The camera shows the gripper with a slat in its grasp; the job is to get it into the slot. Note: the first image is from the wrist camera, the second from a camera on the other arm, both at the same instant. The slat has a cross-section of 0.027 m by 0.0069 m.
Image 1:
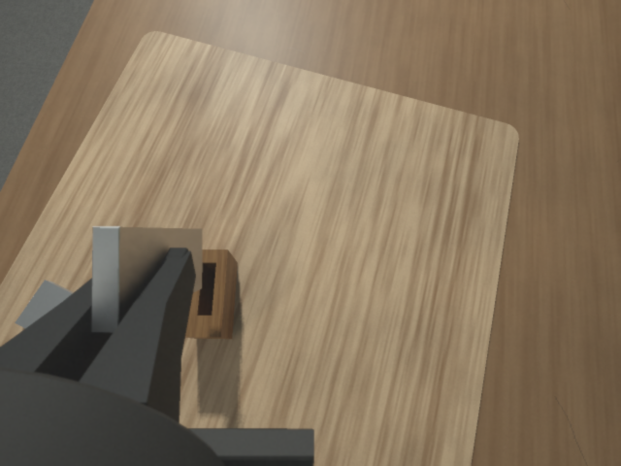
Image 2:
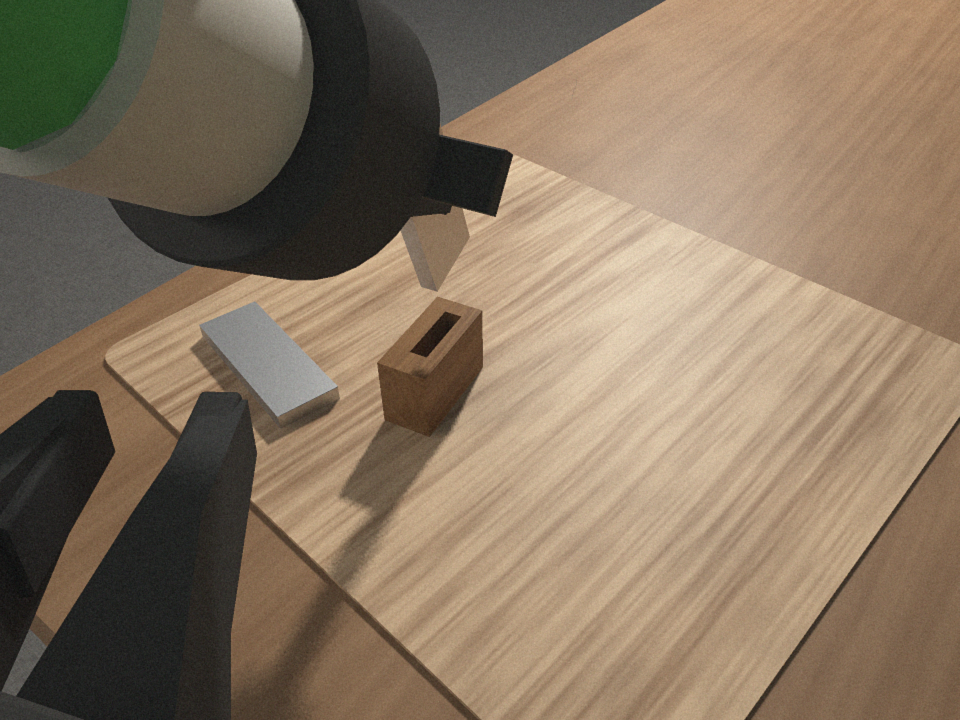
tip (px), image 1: (194, 258)
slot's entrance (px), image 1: (207, 288)
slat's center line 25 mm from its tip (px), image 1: (174, 263)
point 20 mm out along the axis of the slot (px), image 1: (196, 281)
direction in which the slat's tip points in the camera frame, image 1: [-0.01, 0.00, 1.00]
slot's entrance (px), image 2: (436, 333)
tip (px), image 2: (446, 262)
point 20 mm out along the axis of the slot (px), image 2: (433, 291)
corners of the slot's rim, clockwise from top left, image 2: (445, 311), (461, 316), (426, 357), (409, 351)
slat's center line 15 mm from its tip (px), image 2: (437, 235)
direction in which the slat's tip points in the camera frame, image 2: [0.16, 0.53, 0.83]
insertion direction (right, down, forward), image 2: [0.01, 0.75, 0.66]
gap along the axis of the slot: 27.8 mm
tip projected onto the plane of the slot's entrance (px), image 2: (448, 320)
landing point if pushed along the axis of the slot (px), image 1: (209, 271)
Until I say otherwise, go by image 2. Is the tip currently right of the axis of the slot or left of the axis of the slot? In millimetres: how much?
5.1 mm right
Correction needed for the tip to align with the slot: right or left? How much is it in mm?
5.1 mm left
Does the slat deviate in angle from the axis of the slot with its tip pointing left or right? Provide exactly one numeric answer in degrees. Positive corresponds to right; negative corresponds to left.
+9.8
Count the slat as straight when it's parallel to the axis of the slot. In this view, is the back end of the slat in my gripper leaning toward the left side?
Yes
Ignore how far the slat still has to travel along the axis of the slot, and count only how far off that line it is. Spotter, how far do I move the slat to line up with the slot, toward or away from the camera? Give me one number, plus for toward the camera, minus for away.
+7.5 mm
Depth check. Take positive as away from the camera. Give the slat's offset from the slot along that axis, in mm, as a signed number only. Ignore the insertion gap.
+7.5
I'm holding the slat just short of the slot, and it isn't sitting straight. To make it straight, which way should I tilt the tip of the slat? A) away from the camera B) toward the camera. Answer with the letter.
B
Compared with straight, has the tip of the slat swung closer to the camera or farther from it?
farther
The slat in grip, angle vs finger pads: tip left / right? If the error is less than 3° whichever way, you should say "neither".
neither
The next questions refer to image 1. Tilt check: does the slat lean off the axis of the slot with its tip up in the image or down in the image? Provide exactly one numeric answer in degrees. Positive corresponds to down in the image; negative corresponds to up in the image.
-18.0
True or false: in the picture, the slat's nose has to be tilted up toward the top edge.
False
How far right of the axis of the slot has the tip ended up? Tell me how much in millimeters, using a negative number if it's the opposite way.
+0.6
